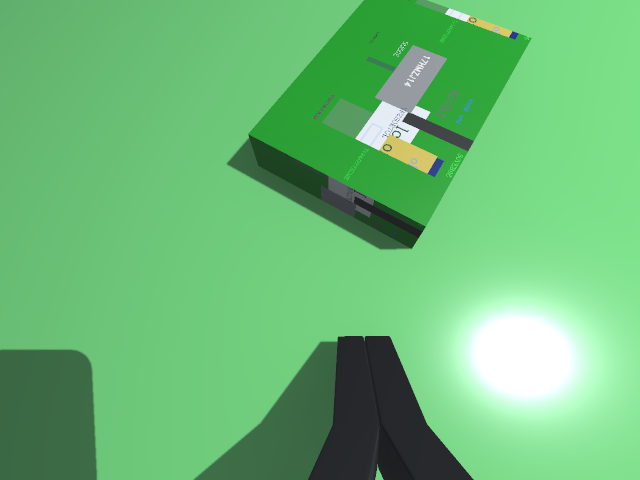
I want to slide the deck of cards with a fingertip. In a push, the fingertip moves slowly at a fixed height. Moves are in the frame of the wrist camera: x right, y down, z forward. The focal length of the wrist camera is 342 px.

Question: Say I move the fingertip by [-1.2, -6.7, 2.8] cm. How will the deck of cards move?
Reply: It slides, and turns clockwise by about 20° (seen from above).

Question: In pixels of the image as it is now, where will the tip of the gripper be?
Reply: [321, 144]

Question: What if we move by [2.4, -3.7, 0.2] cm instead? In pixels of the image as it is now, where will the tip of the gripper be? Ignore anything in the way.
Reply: [446, 222]

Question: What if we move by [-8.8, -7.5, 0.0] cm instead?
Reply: [51, 90]

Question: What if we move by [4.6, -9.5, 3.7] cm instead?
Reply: [469, 77]
